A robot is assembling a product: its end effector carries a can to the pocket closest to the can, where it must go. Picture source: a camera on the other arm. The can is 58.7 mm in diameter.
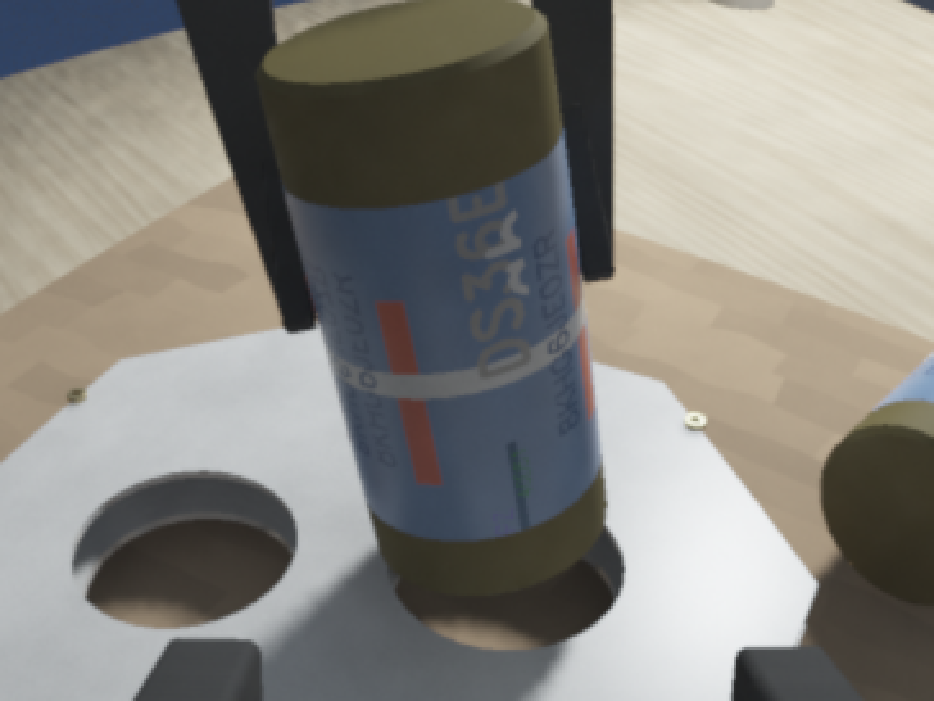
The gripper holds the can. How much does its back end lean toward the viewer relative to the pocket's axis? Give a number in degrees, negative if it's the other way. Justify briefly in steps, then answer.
If it were straight, the can would be seen about 48° from end-on
It's seen about 51° from end-on
Its back end leans 51 - 48 = 3° away from the viewer, so its bottom points toward the viewer
Answer: -3

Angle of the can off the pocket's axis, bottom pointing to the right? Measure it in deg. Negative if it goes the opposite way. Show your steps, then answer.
Bottom at [491, 521]
50 mm back along its center line: [459, 352]
If it were straight, that would be at [498, 355]
The difference has a component of 39.0 px to the left
At about 4.43 px/mm, that's 39.0 / 4.43 = 8.8 mm
Its back end leans asin(8.8 / 50) = 10° that way, so its bottom points to the right
Answer: 10

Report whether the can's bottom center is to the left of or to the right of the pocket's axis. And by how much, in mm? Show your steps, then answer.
Bottom at [491, 521], pocket at [506, 561]
Gap along the axis ≈ 14.1 mm
Pushed straight in, it lands at [490, 562]
Its miss has a component of 16.7 px to the left
Scale that way ≈ 3.86 px/mm
Offset = 16.7 / 3.86 = 4.3 mm
Answer: 4.3 mm left

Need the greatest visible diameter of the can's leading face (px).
217

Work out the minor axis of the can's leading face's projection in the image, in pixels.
136

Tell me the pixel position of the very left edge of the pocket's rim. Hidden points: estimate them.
[388, 555]

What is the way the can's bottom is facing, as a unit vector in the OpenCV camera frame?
[0.16, 0.74, 0.65]
